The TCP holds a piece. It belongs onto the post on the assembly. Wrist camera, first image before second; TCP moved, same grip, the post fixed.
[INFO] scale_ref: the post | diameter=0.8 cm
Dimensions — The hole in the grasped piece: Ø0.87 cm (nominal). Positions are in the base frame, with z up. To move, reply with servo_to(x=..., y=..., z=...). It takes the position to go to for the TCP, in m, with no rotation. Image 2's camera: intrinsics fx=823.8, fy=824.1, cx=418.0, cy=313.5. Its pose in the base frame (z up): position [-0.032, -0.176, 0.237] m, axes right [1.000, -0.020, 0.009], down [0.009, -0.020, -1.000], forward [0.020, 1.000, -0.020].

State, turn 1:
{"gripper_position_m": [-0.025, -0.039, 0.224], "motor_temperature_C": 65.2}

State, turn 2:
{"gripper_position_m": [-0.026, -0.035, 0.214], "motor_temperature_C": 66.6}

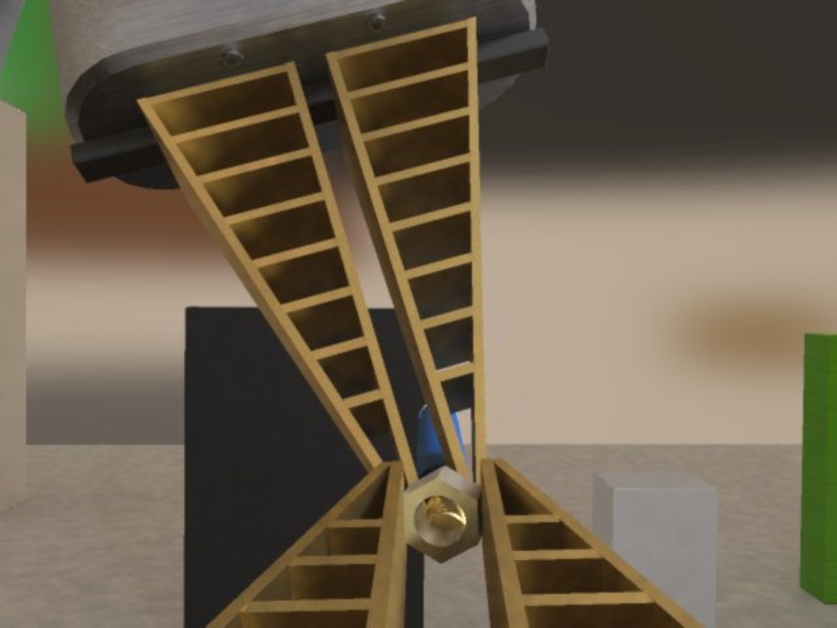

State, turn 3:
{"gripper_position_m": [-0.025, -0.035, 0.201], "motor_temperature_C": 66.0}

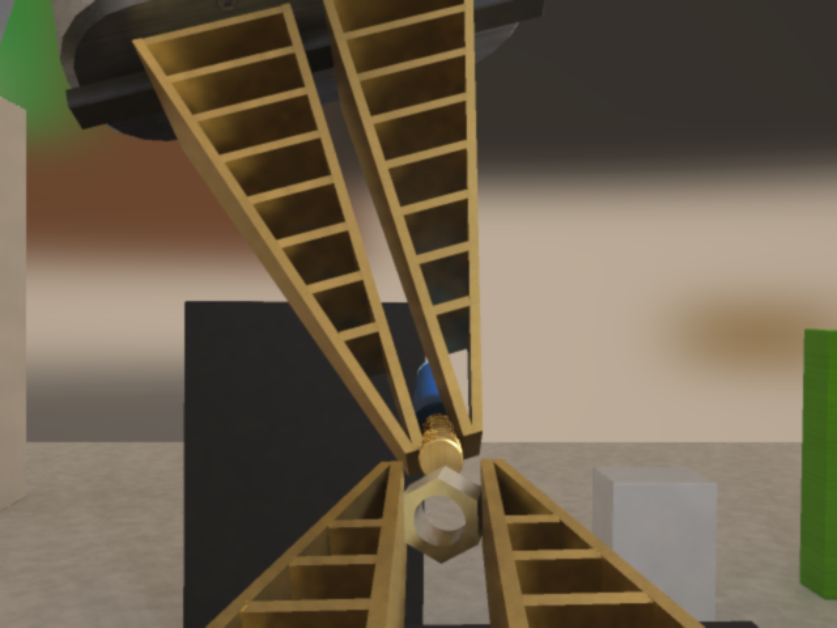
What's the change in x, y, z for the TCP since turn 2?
[0.001, 0.000, -0.013]

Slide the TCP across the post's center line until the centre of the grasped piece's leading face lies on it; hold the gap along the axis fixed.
servo_to(x=-0.026, y=-0.035, z=0.209)
